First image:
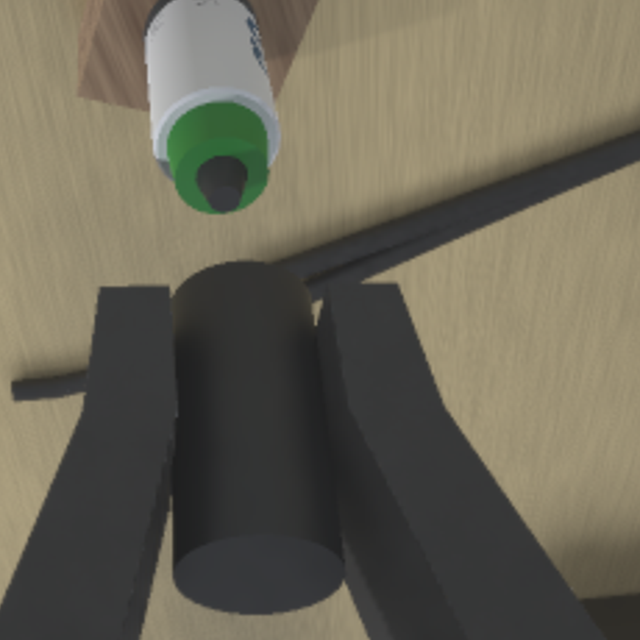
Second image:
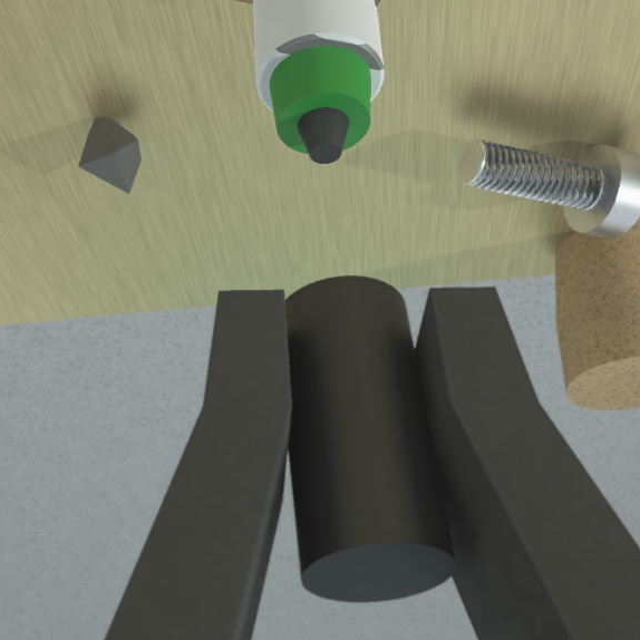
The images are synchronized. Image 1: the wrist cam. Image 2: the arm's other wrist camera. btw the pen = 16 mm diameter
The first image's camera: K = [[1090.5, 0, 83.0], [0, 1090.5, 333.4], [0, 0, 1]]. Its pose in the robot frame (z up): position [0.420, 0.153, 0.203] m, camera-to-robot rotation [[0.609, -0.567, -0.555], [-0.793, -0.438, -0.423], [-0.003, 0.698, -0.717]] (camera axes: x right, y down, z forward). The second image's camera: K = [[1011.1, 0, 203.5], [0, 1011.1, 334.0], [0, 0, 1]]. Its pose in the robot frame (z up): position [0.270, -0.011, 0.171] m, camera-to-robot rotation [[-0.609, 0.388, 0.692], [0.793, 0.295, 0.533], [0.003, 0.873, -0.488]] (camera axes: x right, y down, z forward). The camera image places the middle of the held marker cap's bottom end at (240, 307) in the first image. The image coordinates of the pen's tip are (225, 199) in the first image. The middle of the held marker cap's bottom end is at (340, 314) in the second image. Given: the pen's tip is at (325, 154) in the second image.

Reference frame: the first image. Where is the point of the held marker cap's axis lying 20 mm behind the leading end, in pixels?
(248, 435)
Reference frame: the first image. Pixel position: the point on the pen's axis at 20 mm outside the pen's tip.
(238, 289)
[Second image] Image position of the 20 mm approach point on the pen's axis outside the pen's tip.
(334, 265)
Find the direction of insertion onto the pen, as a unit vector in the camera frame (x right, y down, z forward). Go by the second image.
[0.00, -0.87, 0.49]
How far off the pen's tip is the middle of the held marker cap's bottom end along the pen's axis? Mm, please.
26 mm
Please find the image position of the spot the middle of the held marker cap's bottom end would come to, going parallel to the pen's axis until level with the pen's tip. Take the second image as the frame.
(328, 165)
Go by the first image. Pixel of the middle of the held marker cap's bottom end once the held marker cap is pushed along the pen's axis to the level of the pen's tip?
(222, 184)
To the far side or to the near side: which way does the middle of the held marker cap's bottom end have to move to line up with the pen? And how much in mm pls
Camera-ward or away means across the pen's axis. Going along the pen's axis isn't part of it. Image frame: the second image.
3 mm to the near side
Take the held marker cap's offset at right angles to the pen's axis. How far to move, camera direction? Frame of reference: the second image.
3 mm toward the camera.
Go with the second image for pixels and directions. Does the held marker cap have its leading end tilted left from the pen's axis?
yes
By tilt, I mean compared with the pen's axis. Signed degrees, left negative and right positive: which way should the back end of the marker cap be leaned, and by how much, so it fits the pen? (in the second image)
-3.0°
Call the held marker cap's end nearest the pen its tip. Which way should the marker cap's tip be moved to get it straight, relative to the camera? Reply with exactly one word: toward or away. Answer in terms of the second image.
toward
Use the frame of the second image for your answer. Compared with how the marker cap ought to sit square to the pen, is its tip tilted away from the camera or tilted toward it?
Away from the camera
